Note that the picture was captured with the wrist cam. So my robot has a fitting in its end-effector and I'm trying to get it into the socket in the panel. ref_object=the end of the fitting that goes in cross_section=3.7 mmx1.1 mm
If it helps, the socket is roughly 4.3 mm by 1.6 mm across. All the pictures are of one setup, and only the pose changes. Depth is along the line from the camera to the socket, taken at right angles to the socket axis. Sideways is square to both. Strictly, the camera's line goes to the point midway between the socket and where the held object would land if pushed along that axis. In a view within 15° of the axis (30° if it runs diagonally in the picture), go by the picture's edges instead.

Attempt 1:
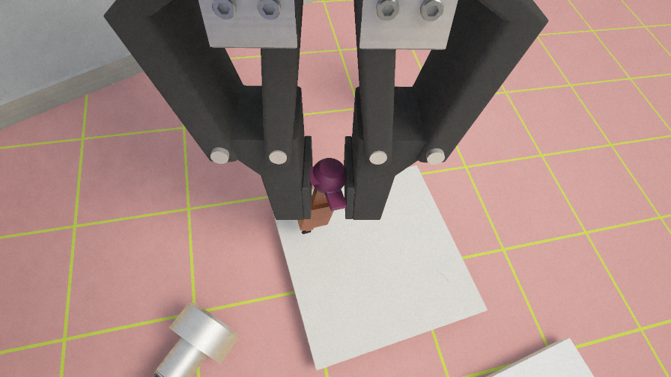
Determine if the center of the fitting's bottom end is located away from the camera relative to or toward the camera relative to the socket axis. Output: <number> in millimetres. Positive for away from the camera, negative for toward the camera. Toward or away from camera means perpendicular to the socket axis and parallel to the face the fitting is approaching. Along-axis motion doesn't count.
-2.6

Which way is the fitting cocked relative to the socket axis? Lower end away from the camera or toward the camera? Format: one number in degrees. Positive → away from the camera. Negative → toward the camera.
-2

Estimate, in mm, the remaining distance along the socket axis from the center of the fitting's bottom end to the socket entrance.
8.7 mm

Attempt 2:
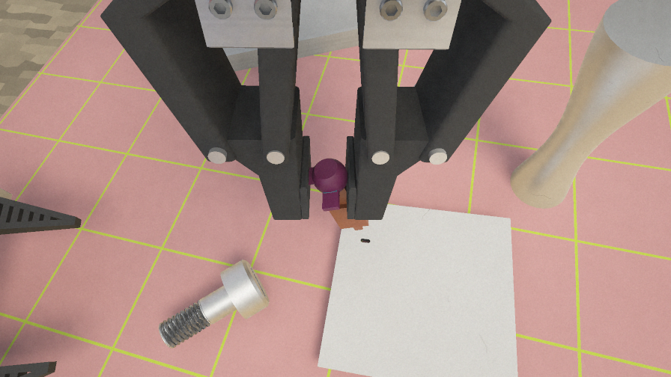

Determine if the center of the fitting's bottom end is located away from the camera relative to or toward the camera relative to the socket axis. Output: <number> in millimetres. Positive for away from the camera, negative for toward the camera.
-0.6

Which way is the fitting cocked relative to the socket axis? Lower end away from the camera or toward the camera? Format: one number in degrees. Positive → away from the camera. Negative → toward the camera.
-2

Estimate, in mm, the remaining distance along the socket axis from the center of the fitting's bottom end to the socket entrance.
15.7 mm

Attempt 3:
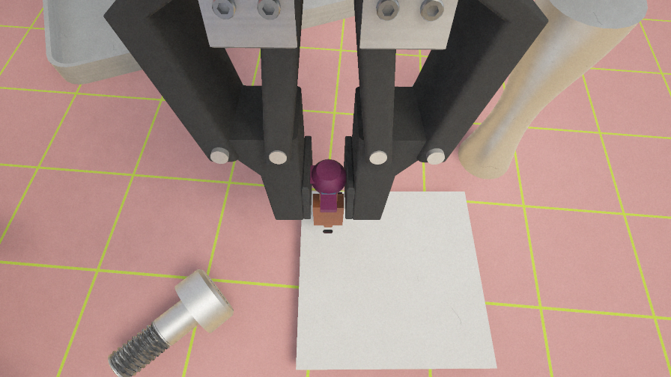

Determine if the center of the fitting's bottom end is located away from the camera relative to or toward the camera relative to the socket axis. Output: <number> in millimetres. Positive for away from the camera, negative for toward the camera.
0.0

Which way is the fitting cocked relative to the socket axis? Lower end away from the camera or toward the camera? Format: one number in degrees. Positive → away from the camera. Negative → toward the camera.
0

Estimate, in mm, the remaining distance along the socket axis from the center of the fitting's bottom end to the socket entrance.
6.1 mm

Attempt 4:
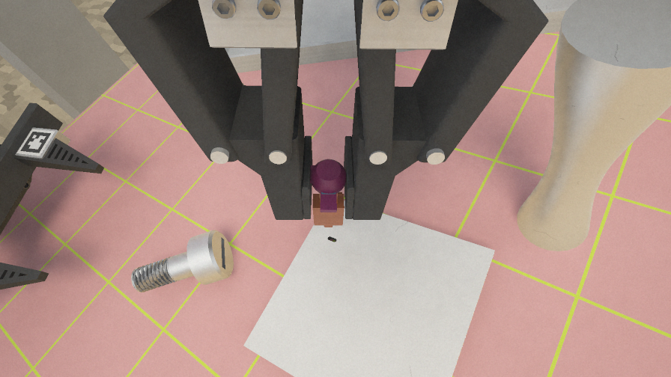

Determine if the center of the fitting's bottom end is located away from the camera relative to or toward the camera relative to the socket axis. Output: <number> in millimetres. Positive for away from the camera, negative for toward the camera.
+0.9

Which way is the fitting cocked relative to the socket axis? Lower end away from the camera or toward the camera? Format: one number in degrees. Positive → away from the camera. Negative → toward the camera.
+13

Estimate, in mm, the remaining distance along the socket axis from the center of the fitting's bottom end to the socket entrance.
9.4 mm

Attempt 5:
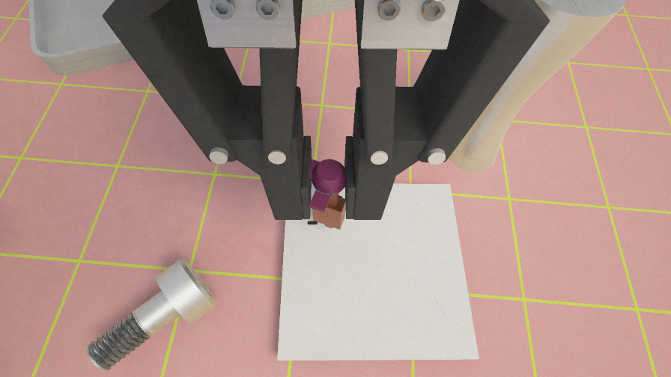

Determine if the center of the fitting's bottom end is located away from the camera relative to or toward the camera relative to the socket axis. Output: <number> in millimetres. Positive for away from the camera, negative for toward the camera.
-3.3

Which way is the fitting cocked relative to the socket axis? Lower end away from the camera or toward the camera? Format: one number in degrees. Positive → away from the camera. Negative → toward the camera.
0

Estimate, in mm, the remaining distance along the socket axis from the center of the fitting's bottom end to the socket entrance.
3.9 mm

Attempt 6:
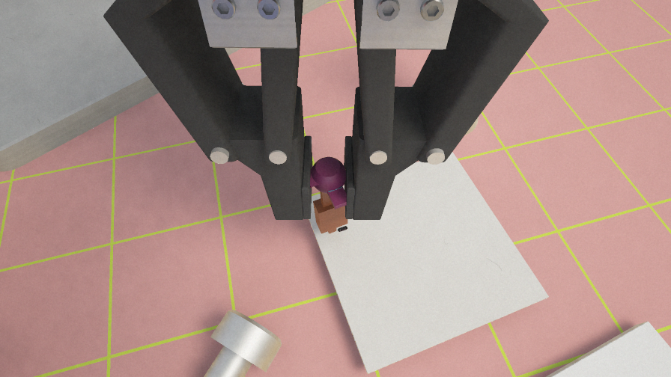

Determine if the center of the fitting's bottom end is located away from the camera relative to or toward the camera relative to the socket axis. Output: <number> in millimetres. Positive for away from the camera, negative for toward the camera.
-1.2

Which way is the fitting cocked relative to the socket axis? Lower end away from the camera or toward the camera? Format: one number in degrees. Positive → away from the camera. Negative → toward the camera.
-1

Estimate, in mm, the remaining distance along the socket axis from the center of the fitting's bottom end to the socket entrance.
0.2 mm
